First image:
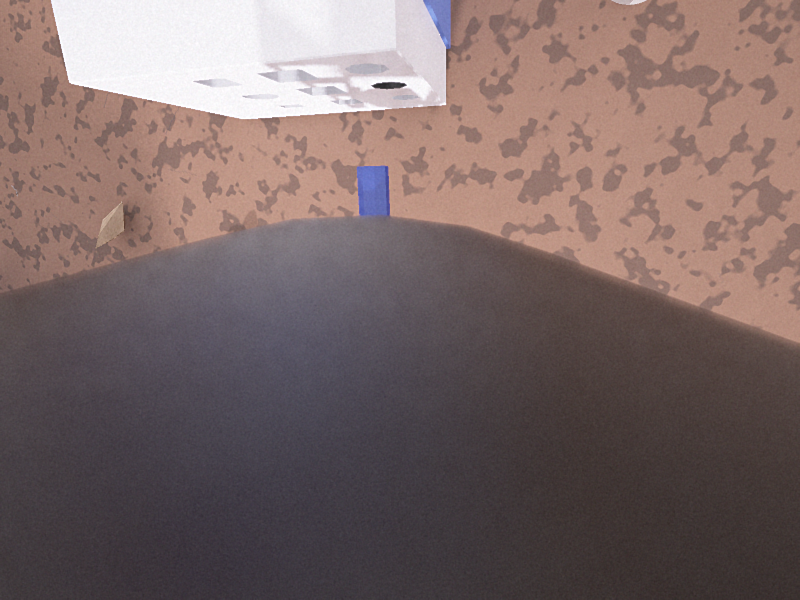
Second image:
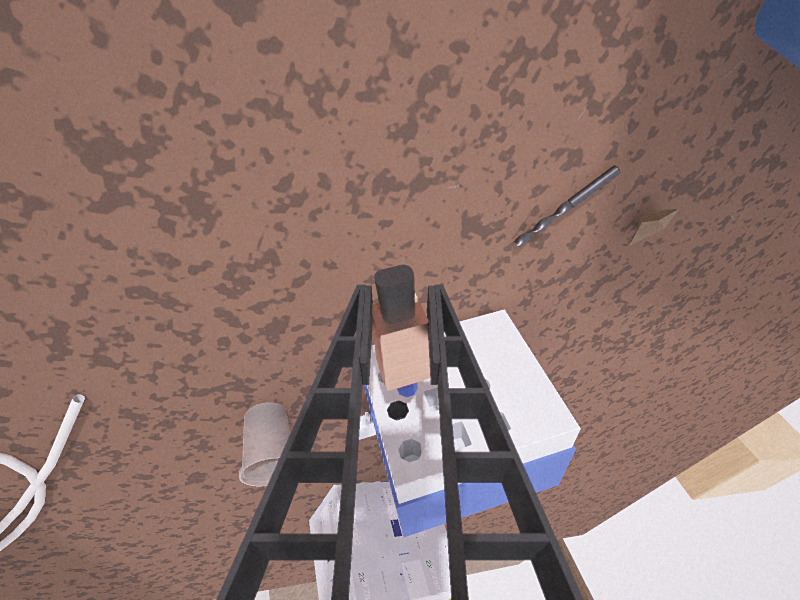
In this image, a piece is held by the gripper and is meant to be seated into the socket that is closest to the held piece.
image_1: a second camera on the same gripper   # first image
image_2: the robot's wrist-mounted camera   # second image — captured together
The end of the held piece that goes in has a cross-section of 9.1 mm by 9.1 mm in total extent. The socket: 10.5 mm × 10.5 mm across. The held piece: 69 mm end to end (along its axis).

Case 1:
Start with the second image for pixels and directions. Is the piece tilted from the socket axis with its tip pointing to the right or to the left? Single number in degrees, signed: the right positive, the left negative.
0

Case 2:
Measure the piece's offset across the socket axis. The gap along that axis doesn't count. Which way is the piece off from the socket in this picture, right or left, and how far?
Right, 5.7 mm

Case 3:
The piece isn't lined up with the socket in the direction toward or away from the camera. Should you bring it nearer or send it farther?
Farther

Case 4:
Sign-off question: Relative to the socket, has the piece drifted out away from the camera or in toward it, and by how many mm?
In toward the camera, 3.0 mm
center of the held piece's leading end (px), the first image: [372, 166]
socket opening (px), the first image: [389, 85]
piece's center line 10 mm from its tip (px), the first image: [374, 199]
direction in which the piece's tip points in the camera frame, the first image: [-0.03, -0.96, -0.28]
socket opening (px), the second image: [397, 410]
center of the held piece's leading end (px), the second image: [407, 388]
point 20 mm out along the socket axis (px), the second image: [394, 388]
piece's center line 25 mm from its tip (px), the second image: [403, 355]
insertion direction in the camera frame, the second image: [0.08, 0.70, 0.71]
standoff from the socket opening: 2.30 cm
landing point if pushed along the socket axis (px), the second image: [410, 414]
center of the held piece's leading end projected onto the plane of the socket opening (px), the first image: [368, 84]
